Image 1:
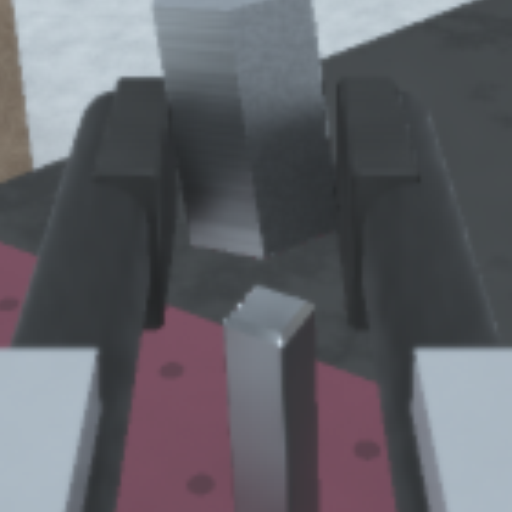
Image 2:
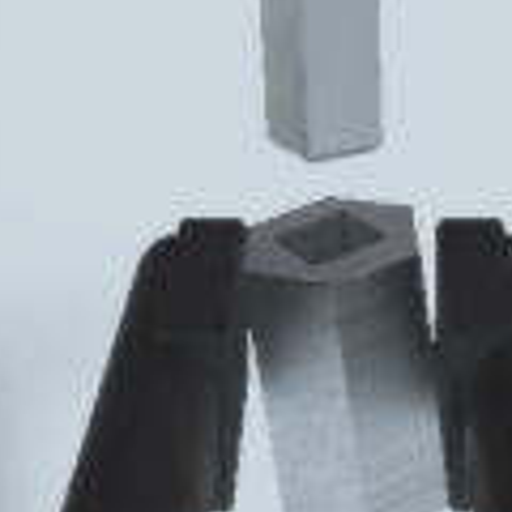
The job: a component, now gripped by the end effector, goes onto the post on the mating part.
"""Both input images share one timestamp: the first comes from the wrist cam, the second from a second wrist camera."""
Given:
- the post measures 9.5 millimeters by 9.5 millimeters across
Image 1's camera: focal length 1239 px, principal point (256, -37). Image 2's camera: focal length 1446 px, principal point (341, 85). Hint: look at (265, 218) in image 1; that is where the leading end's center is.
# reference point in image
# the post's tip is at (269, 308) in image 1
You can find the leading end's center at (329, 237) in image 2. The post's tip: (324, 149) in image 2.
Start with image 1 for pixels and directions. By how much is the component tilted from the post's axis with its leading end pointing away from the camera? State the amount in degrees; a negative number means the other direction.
-6

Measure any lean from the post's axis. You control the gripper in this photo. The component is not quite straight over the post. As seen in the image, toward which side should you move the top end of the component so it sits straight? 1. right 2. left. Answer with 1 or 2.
1

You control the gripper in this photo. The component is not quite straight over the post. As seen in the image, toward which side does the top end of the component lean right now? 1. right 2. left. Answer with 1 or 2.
2

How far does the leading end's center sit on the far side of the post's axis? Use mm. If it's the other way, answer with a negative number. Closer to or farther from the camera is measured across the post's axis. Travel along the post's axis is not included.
+4.2

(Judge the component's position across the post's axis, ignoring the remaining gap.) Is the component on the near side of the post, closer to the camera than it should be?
No

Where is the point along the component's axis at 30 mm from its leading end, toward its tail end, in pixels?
(235, 6)

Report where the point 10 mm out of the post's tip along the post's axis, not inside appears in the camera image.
(266, 246)

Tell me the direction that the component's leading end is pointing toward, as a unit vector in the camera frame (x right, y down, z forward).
[0.13, 0.95, 0.27]

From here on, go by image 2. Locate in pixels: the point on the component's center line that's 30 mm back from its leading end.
(363, 463)

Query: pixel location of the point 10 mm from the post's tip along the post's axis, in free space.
(328, 238)

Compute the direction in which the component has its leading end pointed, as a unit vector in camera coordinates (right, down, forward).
[-0.13, -0.93, -0.35]

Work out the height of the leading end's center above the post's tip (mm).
11.5 mm

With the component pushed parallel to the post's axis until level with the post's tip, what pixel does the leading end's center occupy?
(325, 138)

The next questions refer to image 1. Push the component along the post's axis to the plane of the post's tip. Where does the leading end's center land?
(268, 289)

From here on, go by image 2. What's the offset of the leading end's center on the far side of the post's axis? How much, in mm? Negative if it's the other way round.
+4.2
